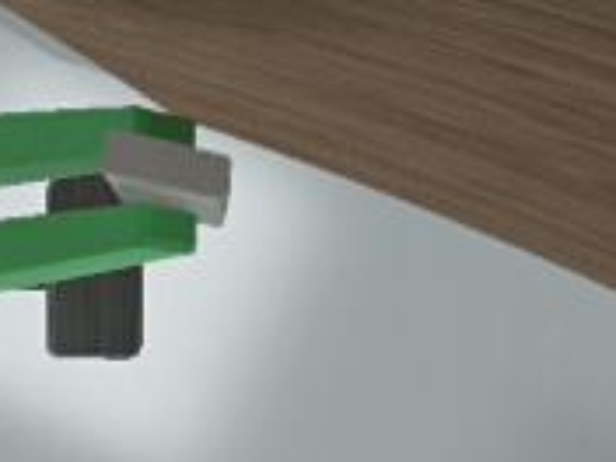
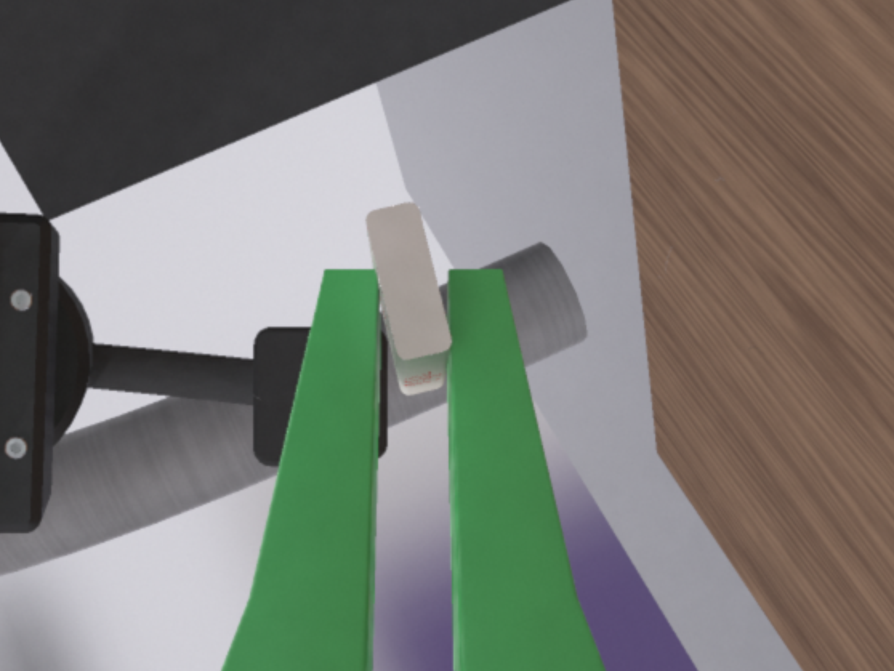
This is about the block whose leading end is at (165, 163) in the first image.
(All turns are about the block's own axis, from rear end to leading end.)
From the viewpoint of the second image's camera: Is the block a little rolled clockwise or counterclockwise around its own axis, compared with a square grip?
counterclockwise
